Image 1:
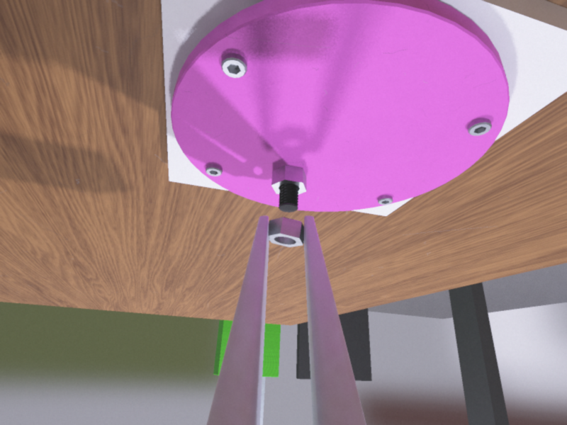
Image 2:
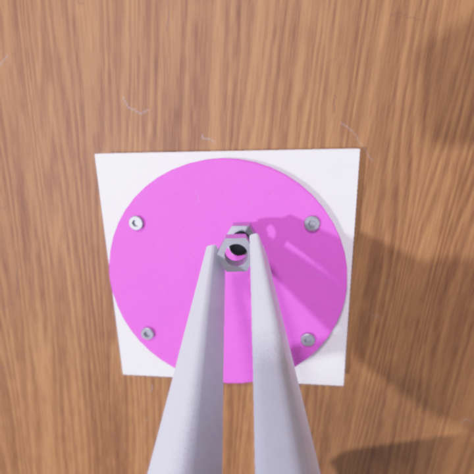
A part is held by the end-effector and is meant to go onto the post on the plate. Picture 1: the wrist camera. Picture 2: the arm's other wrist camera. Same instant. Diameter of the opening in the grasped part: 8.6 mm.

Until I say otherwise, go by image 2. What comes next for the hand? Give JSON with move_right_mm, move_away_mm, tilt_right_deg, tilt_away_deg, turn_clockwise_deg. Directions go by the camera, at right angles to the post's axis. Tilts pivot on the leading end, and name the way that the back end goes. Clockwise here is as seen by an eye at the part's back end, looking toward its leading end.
{"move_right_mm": 0.5, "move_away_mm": 0.7, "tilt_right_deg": -5, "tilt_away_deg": 4, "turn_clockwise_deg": 0}
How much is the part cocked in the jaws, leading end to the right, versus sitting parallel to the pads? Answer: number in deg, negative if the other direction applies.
-8.8
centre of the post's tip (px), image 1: [288, 208]
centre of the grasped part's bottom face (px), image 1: [287, 224]
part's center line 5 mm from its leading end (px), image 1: [285, 236]
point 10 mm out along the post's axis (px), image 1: [287, 232]
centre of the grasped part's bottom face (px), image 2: [236, 250]
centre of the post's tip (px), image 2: [238, 247]
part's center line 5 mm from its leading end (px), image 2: [236, 253]
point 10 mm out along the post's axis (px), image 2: [235, 255]
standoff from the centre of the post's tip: 6.4 mm
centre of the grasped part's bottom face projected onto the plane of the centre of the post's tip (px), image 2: [237, 245]
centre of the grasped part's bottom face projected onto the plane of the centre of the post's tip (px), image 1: [288, 209]
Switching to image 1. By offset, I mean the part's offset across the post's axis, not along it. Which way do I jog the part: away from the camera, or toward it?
toward
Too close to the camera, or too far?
Too far.
